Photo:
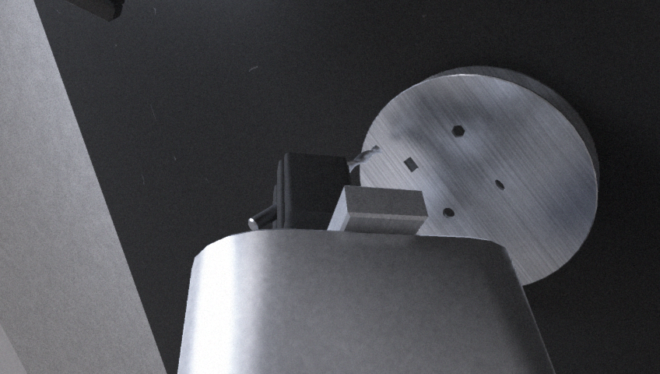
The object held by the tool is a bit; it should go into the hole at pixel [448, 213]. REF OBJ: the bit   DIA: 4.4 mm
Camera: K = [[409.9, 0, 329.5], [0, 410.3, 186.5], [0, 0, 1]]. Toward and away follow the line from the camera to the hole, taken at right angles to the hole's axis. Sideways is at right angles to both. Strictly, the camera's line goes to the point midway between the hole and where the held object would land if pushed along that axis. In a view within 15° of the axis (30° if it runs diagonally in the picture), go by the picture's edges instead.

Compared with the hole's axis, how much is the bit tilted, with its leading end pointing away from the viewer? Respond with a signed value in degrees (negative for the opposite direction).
-8

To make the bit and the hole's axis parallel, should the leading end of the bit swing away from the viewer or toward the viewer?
Away
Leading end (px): (378, 149)
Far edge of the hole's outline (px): (444, 216)
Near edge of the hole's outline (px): (452, 210)
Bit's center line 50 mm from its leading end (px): (288, 203)
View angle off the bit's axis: 41°
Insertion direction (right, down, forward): [0.53, -0.39, 0.75]
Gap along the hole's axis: 7.7 mm
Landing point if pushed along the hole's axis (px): (386, 143)
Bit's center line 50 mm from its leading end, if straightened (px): (305, 201)
